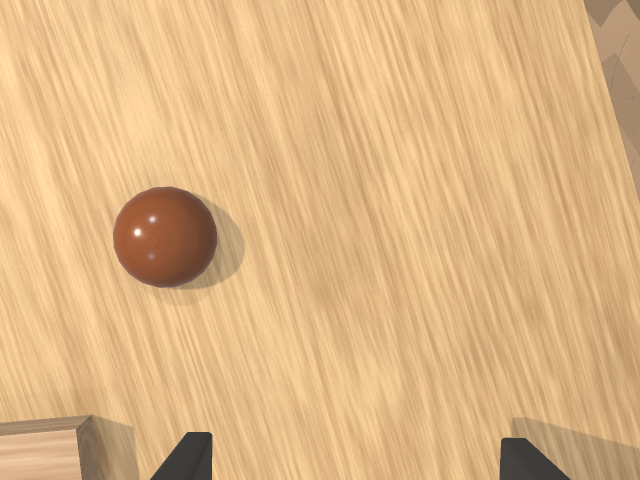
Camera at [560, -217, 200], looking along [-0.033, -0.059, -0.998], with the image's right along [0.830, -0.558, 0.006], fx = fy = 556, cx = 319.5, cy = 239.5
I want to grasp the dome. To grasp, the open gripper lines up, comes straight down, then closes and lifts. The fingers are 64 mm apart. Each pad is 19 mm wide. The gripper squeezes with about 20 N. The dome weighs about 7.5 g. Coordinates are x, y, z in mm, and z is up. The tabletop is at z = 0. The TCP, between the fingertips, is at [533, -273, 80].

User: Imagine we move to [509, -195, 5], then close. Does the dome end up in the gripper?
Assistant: Yes.

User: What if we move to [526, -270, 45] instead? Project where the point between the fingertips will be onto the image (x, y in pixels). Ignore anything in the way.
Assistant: [323, 421]

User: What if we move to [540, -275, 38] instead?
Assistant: [370, 400]

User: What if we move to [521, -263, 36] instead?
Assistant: [294, 401]
